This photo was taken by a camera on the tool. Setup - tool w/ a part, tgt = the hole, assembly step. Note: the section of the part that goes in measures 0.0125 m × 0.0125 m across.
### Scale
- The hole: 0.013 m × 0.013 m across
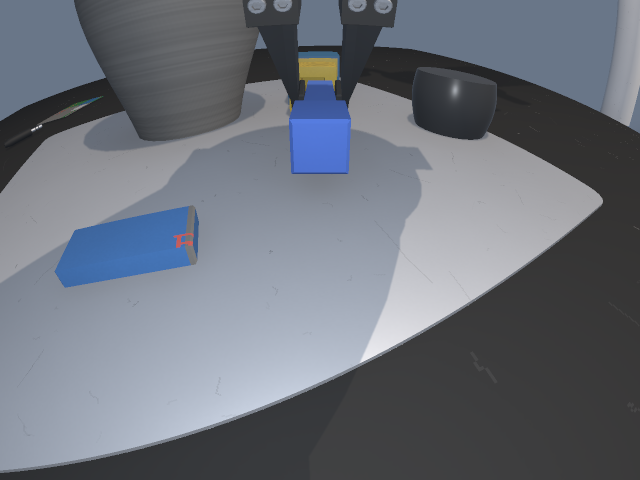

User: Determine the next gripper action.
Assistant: Shift the part 4.2 mm left. Then guide it straight in.
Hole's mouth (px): (312, 89)
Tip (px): (320, 91)
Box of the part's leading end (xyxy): [308, 80, 332, 102]
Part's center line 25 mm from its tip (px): (320, 102)
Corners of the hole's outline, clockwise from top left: (300, 78), (324, 77), (324, 100), (300, 100)
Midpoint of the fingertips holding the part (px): (319, 113)
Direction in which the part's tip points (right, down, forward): [0.00, -0.62, 0.79]
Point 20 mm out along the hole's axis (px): (311, 96)
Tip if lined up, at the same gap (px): (312, 91)
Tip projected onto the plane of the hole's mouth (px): (320, 89)
